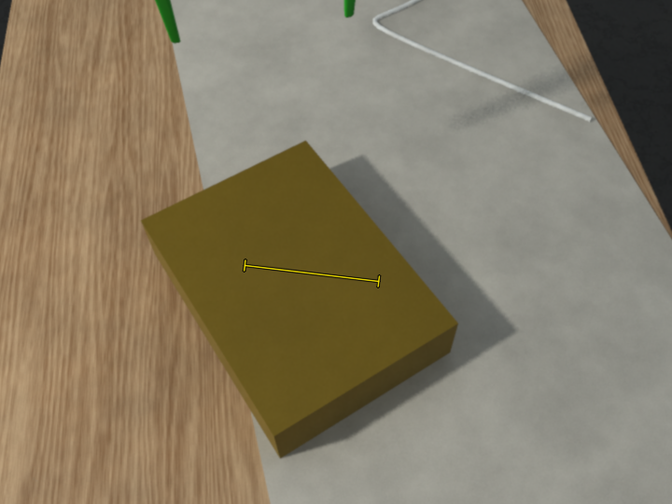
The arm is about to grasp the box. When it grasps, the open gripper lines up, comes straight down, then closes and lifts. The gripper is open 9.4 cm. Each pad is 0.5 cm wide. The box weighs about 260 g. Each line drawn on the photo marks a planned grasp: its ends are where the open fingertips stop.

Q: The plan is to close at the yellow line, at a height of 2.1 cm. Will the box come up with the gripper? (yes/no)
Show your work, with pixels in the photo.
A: Open fingertips: [244, 265] and [378, 281]
Way in: a finger hits the box at [385, 266].
Answer: no
